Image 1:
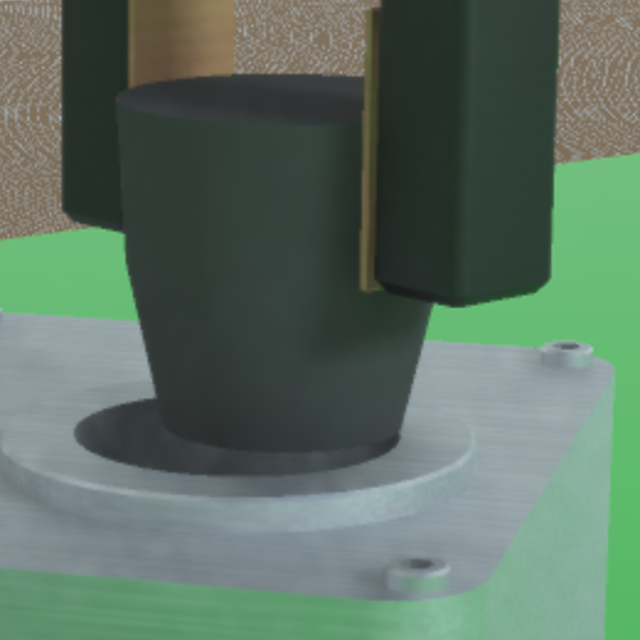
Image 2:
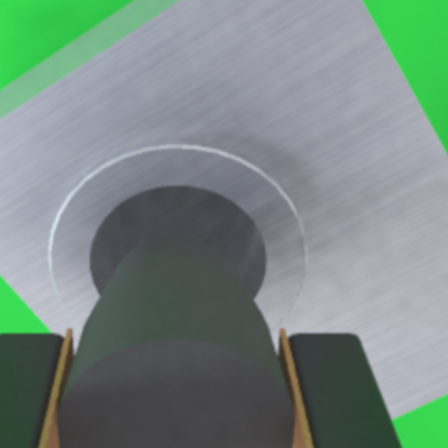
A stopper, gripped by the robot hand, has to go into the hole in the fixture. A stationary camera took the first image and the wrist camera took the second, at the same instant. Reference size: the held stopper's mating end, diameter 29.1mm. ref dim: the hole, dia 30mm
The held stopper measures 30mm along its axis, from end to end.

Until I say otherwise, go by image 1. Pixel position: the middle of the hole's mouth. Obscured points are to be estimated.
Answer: (236, 432)

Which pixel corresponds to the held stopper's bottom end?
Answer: (281, 422)

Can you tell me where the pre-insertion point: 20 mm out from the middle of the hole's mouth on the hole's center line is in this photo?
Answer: (239, 219)

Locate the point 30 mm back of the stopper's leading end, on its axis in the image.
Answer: (286, 101)

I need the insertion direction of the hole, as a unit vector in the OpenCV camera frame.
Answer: [0.00, 0.97, 0.25]

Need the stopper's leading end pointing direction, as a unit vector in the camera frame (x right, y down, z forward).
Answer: [0.00, 0.97, 0.24]

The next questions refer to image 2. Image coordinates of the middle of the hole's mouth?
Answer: (177, 264)

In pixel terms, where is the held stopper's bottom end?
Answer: (176, 291)

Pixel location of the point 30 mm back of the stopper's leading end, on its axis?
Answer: (176, 434)

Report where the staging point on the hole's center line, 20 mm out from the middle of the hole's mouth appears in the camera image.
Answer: (177, 345)

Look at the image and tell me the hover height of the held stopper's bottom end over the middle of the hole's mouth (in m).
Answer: 0.0002 m

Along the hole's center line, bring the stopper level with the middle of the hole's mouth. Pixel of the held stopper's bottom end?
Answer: (176, 291)

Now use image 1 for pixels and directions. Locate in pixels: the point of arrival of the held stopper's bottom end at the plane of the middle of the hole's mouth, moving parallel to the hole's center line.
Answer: (281, 424)

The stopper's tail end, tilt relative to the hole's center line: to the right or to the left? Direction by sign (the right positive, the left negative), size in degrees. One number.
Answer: 0

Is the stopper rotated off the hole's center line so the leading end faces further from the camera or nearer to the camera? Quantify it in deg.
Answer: 0°

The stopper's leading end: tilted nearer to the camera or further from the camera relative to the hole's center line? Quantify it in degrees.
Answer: 0°

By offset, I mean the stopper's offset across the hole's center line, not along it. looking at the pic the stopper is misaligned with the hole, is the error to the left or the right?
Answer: to the right

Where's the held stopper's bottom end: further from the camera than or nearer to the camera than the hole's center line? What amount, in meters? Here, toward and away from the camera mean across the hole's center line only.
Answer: Further, 0.0034 m
